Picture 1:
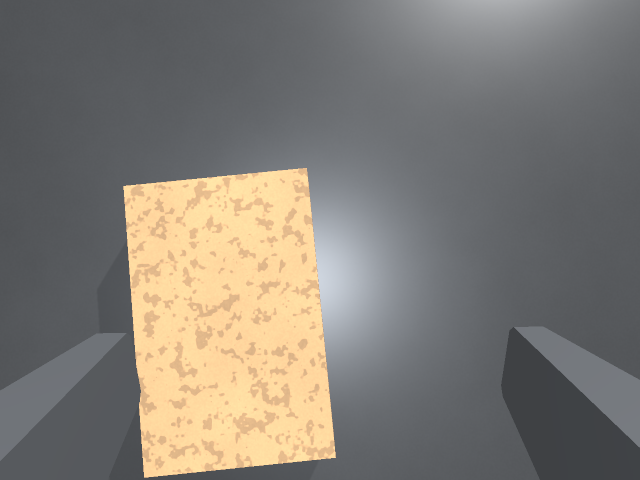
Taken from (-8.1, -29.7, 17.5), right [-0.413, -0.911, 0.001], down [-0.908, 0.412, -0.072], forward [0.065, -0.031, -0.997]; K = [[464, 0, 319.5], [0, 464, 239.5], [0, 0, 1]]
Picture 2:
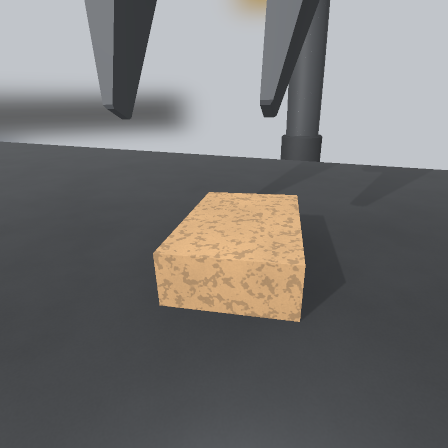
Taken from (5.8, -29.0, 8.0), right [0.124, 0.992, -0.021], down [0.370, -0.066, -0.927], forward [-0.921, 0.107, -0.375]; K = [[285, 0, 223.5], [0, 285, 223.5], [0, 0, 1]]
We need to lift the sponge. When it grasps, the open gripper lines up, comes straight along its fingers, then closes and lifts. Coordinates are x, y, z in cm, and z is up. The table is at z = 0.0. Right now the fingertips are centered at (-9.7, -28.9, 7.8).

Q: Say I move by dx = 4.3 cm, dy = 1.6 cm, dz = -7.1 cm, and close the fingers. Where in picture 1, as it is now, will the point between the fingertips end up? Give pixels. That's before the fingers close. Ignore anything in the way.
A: (230, 234)

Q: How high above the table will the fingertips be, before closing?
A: 0.7 cm

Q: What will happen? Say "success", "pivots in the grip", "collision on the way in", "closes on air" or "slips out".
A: success

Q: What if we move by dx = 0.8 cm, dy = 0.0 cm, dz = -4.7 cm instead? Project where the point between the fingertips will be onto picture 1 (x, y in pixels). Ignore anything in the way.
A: (310, 309)

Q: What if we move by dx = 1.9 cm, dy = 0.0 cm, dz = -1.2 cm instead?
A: (287, 276)

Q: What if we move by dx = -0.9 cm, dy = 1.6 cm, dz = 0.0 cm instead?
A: (267, 437)

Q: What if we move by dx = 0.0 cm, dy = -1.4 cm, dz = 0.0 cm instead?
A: (381, 333)

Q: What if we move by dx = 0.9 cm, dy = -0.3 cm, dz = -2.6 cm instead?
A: (316, 305)

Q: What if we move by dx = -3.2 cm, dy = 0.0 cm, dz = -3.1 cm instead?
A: (370, 450)
